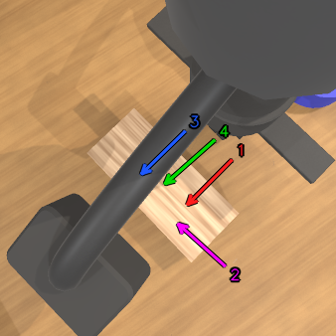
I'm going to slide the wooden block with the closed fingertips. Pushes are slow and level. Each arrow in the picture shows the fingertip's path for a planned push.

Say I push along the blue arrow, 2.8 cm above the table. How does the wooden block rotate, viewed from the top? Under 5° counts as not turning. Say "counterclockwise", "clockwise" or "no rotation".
counterclockwise
